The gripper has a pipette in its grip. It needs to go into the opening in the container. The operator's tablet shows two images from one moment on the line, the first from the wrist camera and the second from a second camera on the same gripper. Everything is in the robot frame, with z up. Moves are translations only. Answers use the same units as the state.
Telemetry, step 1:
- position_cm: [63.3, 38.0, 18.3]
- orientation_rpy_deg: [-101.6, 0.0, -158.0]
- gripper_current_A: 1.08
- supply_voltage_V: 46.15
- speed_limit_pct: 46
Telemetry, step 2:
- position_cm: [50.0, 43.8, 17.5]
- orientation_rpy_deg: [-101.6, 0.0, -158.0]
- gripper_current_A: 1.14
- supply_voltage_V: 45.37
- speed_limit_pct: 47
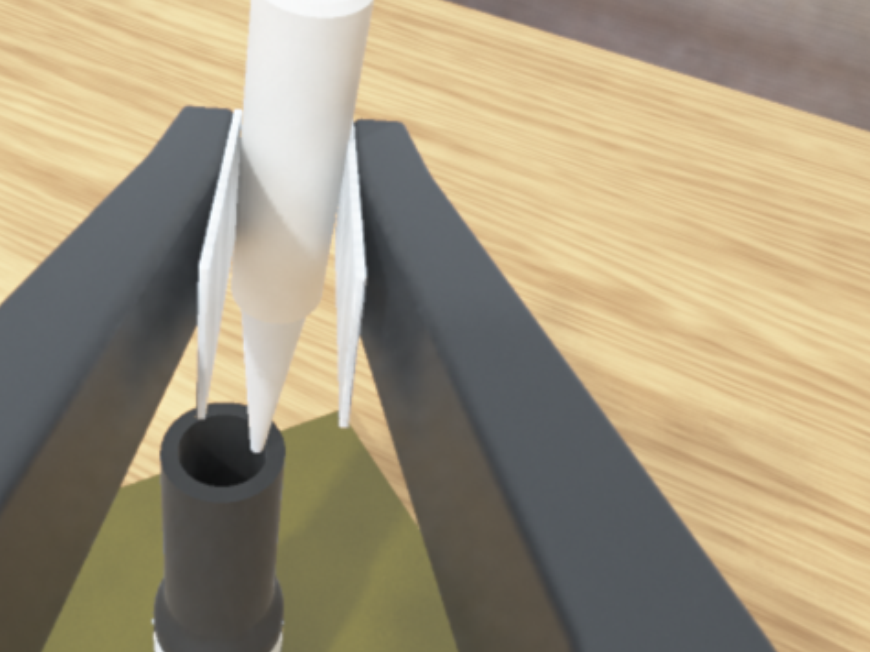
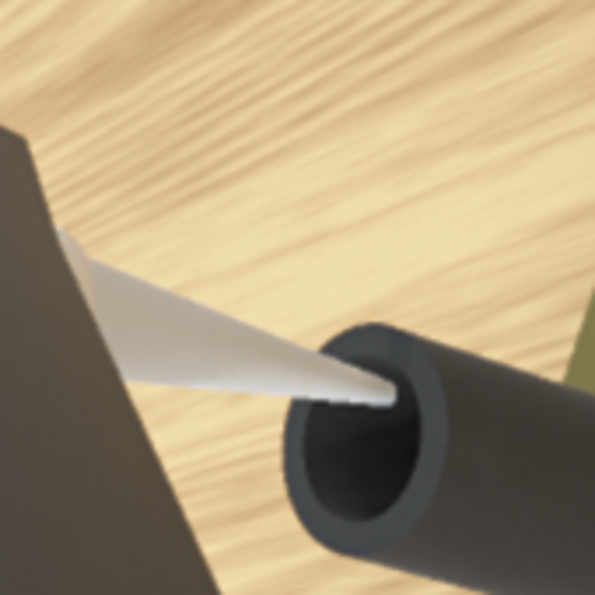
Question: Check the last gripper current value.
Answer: 1.14 A
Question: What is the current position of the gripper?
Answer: [50.0, 43.8, 17.5]
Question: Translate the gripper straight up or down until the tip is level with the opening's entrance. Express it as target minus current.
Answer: [0.0, 0.0, -0.2]
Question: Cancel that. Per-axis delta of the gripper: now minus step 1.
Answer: [-13.3, 5.8, -0.8]
